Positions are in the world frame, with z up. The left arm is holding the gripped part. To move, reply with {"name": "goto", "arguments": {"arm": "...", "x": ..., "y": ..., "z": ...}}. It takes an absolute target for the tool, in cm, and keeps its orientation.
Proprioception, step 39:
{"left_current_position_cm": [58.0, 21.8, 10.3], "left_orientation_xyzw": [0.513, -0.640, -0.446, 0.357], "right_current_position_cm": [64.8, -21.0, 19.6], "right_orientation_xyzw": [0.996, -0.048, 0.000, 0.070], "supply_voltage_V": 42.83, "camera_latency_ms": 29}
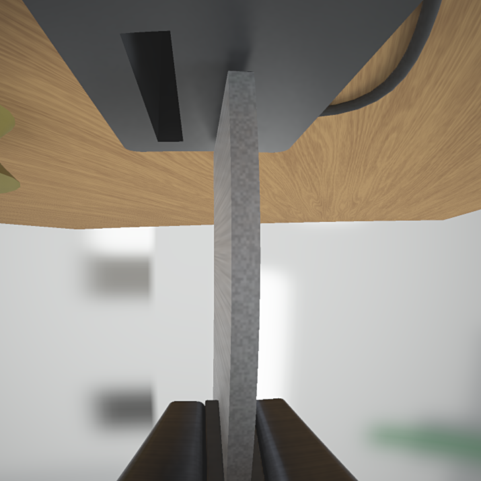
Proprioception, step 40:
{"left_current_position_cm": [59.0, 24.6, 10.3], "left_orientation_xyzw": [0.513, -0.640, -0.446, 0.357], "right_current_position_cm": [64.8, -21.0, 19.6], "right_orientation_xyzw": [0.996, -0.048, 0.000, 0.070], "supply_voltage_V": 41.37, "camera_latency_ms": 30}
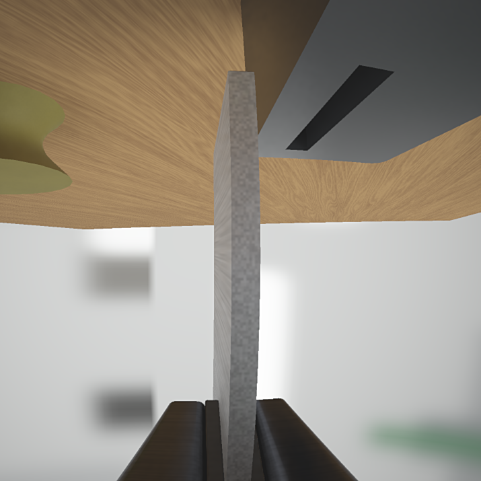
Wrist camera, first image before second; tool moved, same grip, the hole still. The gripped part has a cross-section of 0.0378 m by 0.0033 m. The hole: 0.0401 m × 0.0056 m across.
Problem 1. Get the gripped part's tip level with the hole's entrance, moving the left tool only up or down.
{"name": "goto", "arguments": {"arm": "left", "x": 59.0, "y": 24.6, "z": 10.1}}
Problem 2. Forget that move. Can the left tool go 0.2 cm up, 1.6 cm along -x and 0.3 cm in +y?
{"name": "goto", "arguments": {"arm": "left", "x": 57.4, "y": 24.9, "z": 10.5}}
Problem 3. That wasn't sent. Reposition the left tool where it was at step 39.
{"name": "goto", "arguments": {"arm": "left", "x": 58.0, "y": 21.8, "z": 10.3}}
